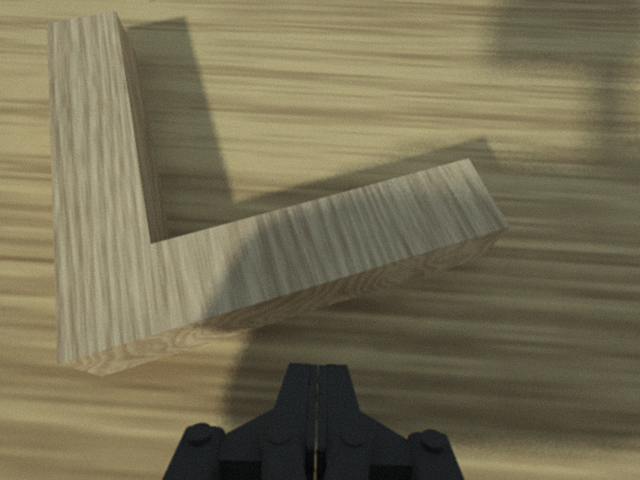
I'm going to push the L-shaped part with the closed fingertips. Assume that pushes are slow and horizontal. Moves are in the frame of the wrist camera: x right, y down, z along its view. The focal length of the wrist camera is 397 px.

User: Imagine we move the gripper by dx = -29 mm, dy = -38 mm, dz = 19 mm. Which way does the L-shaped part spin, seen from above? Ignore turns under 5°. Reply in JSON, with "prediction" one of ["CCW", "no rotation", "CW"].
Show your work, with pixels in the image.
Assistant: The push goes from [317, 387] to [224, 242].
In the image, it goes mostly up.
The center of mass is at [199, 201]. Projected to the push's height, it's at [195, 193].
The push's line passes through the center of mass.
Pushing up, through the center of mass, slides it with almost no turn.
Answer: {"prediction": "no rotation"}
